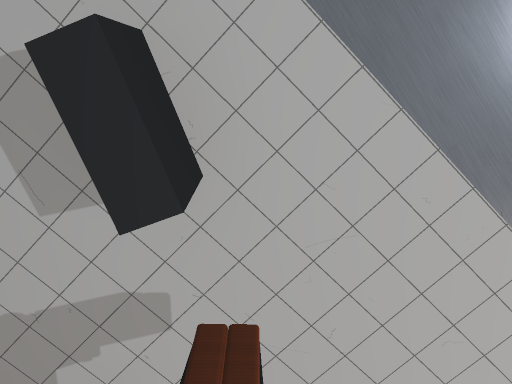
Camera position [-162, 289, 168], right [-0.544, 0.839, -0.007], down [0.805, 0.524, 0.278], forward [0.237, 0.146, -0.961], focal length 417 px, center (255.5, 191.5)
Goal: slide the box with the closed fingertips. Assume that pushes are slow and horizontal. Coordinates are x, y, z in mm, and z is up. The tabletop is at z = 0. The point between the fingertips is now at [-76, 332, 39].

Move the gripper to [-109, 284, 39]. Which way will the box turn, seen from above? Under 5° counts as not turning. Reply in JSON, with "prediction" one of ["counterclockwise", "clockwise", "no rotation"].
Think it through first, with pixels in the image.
The push goes from [228, 346] to [157, 206].
In the image, it goes mostly up.
The center of mass is at [131, 123]. Projected to the push's height, it's at [117, 129].
The push's line passes through the center of mass.
Pushing up, through the center of mass, slides it with almost no turn.
Answer: {"prediction": "no rotation"}
